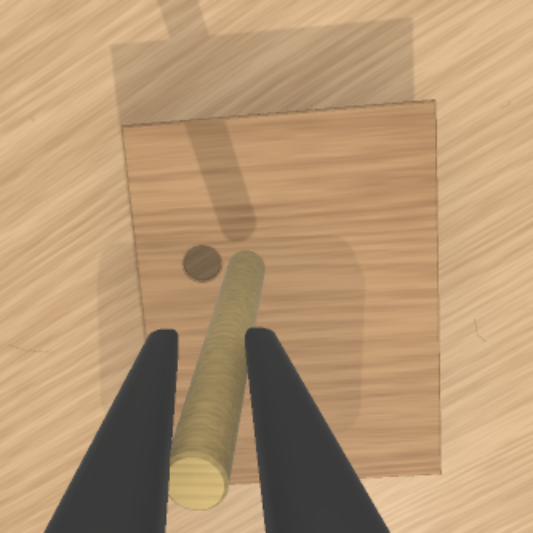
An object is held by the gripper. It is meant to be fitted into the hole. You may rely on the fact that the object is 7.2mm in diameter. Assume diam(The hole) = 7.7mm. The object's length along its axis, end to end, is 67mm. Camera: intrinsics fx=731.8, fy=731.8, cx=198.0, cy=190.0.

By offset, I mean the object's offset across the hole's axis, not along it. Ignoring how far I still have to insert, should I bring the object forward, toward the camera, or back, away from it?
I should bring it back.

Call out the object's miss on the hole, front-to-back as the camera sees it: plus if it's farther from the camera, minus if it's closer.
-2 mm

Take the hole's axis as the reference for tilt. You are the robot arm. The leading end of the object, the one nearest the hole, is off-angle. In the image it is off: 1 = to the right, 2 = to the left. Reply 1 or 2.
1

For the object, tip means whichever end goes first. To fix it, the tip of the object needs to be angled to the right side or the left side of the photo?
It needs to be angled to the left side.

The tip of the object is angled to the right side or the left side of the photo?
It is angled to the right side.

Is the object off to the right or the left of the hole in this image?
The right

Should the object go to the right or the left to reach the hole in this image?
The left

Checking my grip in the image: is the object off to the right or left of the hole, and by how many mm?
Right, 9 mm
